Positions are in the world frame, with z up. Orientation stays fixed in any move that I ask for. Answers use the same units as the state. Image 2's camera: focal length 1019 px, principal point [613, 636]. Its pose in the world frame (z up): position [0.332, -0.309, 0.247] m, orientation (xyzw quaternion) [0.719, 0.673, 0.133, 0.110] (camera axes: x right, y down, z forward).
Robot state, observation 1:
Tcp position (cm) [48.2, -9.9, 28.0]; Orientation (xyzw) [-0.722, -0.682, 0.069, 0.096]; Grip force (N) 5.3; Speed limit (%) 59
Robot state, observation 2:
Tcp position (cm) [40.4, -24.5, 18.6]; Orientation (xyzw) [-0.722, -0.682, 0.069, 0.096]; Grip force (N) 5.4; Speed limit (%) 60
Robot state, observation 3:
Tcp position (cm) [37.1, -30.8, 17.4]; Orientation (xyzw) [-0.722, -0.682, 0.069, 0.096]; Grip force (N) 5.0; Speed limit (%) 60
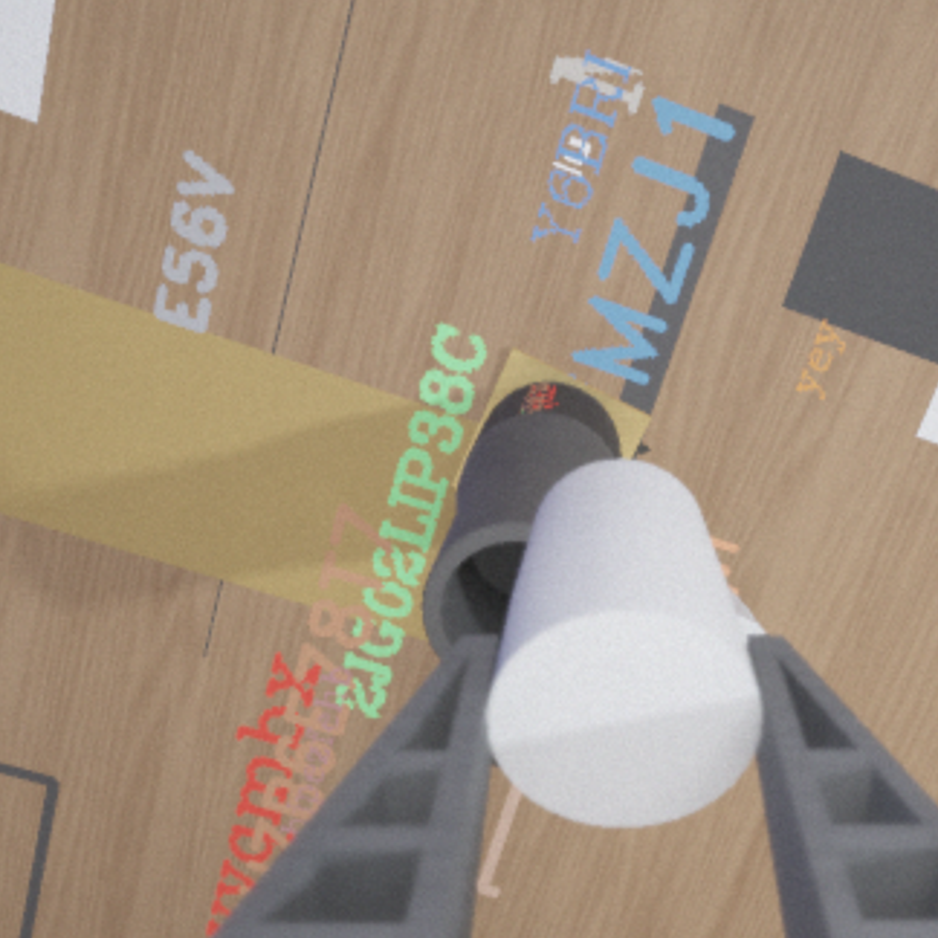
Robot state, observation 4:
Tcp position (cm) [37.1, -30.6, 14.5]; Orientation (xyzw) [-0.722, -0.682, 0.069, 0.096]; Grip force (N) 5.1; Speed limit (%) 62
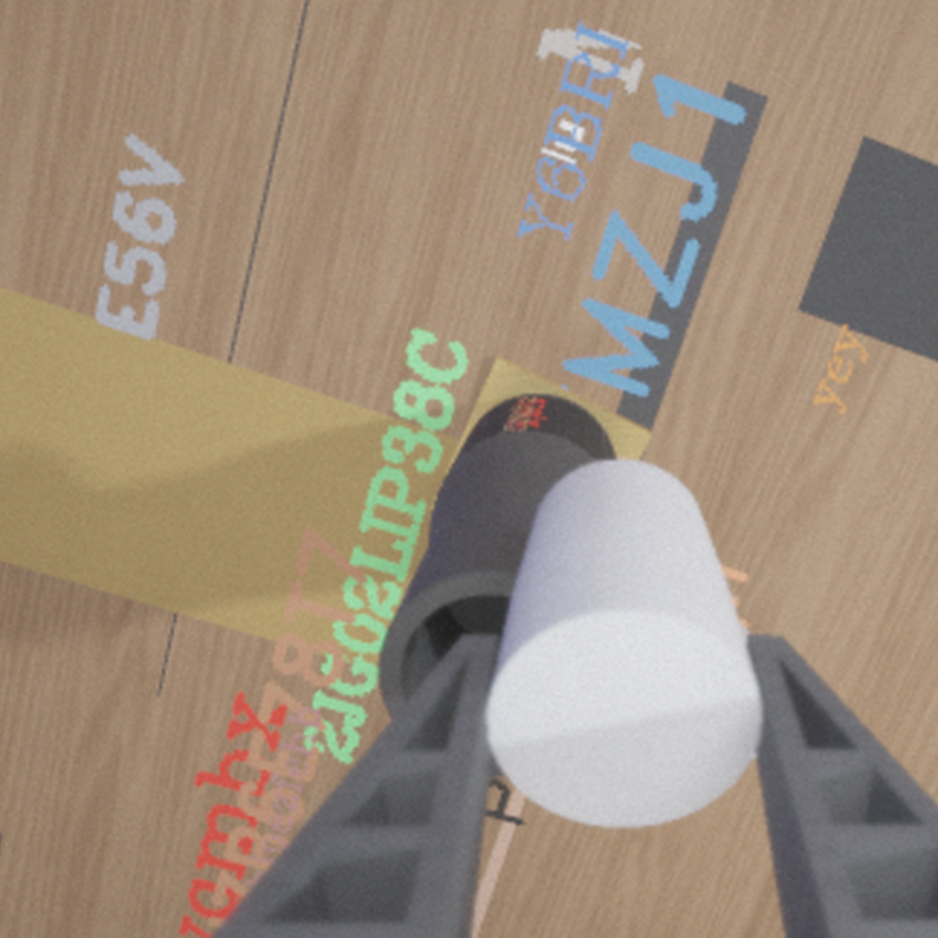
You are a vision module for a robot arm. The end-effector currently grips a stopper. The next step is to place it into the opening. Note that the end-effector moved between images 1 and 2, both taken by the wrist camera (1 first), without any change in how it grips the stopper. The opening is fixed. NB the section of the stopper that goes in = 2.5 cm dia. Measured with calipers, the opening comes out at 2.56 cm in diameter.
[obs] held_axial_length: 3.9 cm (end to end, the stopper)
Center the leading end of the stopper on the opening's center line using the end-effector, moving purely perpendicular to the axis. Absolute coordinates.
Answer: [39.1, -32.5, 14.3]

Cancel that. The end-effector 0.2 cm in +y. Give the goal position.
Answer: [37.1, -30.4, 14.5]
